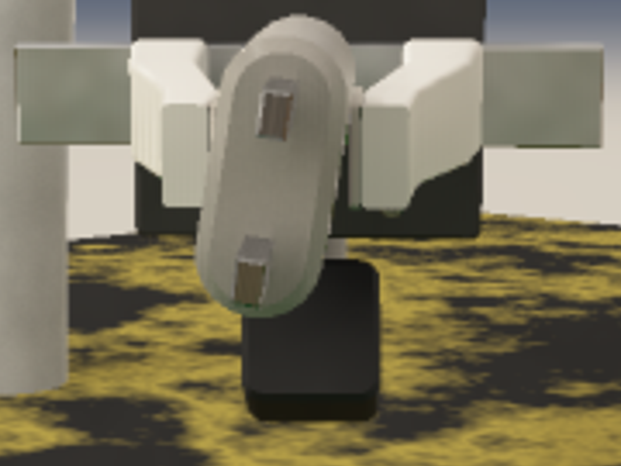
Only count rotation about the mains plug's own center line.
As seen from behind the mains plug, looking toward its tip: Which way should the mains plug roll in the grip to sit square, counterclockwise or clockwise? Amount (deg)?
9° clockwise

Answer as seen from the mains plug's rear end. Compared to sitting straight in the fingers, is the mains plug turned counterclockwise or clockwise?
Counterclockwise
